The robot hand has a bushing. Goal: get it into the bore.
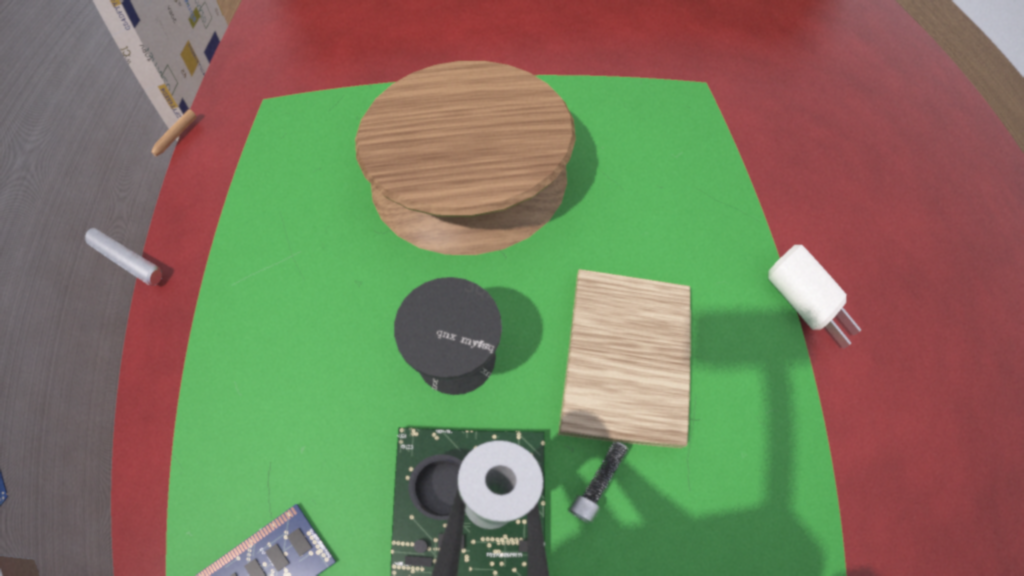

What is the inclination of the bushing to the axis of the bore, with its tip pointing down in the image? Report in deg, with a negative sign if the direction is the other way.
11
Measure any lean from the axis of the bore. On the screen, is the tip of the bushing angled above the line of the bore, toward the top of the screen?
No
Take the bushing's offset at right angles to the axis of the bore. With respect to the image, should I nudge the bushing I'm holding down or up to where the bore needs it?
up
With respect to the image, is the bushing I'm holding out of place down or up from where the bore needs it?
down
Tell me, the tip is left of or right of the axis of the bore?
Right
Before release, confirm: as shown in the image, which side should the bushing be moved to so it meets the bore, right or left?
Left
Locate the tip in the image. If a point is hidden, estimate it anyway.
[490, 504]
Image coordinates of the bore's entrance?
[441, 487]
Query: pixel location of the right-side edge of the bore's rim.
[469, 488]
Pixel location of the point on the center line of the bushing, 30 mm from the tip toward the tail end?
[499, 483]
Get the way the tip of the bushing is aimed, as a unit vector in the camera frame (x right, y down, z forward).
[-0.13, 0.61, 0.78]
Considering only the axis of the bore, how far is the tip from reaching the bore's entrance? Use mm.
Unclear when looking along the axis: about 13 to 33 mm. A look from the side would settle it.
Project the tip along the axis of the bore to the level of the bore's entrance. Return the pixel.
[491, 505]
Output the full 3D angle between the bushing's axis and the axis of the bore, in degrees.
13°
